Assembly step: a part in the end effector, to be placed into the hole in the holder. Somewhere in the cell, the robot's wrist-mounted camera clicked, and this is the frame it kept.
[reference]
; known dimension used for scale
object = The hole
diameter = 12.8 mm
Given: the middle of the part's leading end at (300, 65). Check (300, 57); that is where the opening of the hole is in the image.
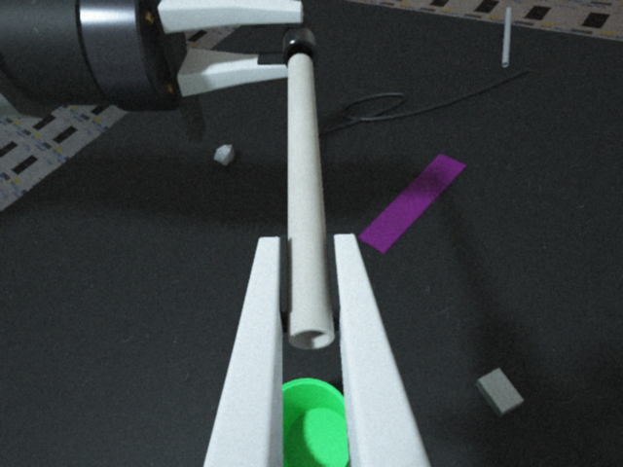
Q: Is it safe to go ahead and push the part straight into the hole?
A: Yes. It's lined up and straight, so slide it straight in.

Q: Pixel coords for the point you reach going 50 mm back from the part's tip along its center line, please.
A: (303, 130)

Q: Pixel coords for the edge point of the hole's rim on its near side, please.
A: (299, 43)

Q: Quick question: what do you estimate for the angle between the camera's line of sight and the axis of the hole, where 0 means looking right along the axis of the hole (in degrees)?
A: 25°

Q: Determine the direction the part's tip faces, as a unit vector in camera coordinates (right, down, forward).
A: [-0.04, -0.75, 0.66]

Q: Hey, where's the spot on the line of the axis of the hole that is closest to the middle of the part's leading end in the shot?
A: (300, 66)

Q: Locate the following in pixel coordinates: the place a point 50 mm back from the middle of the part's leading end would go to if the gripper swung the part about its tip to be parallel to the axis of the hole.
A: (302, 130)

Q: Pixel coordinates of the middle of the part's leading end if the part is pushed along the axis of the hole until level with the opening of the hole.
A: (300, 56)

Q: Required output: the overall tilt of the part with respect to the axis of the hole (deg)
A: 0°
